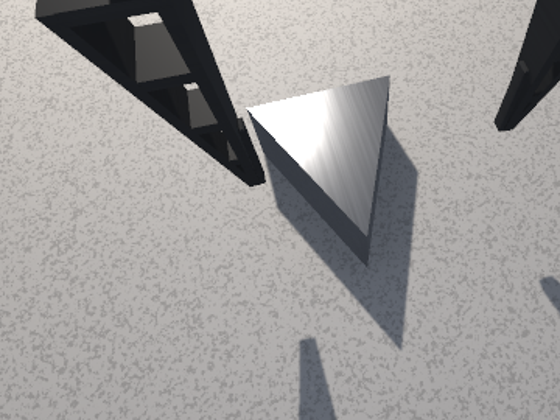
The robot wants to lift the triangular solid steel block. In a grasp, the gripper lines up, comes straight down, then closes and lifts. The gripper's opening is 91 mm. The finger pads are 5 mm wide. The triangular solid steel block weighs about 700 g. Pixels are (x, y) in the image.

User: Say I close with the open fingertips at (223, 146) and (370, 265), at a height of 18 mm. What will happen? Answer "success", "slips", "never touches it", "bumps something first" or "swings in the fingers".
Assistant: slips
